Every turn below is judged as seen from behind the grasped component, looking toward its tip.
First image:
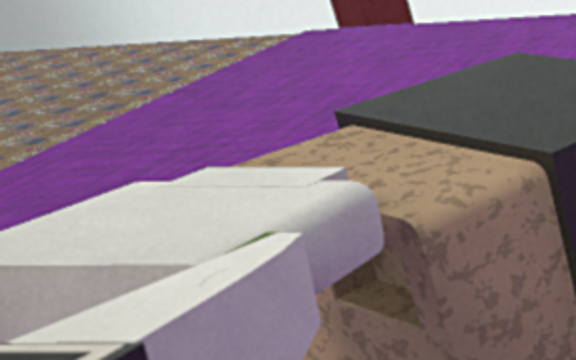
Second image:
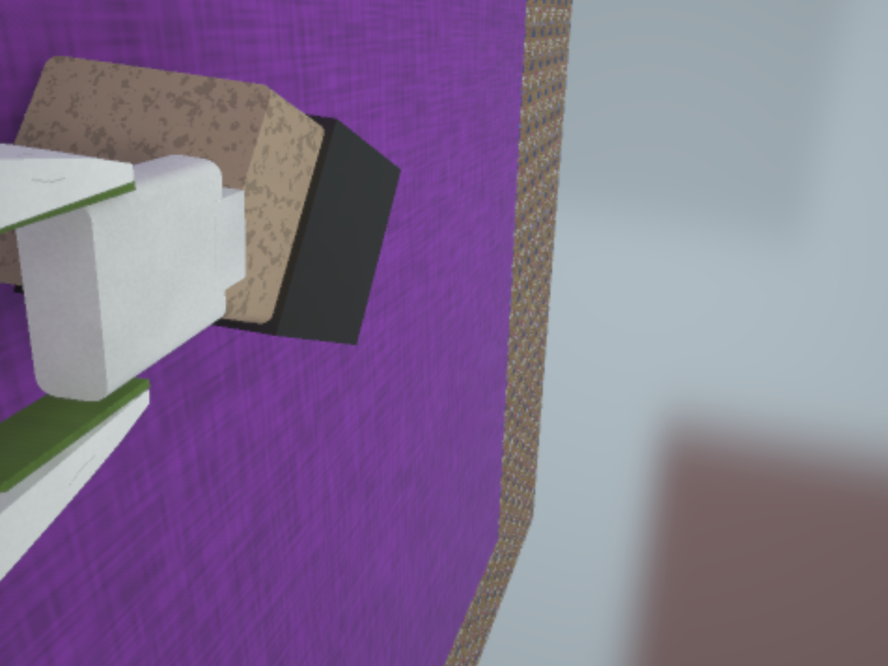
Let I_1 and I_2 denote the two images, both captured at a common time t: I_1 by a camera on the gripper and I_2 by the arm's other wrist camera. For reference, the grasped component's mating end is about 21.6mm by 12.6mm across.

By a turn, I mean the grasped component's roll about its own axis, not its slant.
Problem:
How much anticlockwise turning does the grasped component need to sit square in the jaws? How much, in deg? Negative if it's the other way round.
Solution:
0
